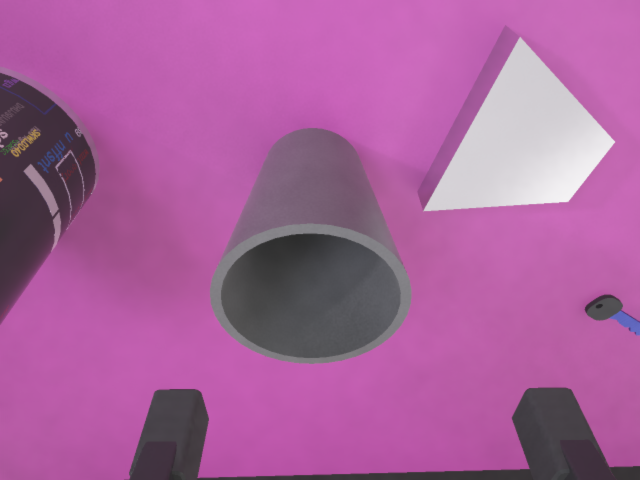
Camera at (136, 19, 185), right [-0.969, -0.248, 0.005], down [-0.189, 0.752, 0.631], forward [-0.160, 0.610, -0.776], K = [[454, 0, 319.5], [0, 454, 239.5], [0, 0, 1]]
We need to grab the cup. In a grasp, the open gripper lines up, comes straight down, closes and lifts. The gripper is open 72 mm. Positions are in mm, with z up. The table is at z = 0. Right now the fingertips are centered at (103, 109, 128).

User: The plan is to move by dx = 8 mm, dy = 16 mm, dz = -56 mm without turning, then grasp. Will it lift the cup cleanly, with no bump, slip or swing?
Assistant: Yes

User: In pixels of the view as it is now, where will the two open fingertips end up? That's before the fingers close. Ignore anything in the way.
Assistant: (209, 278) and (418, 277)

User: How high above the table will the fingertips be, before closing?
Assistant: 72 mm
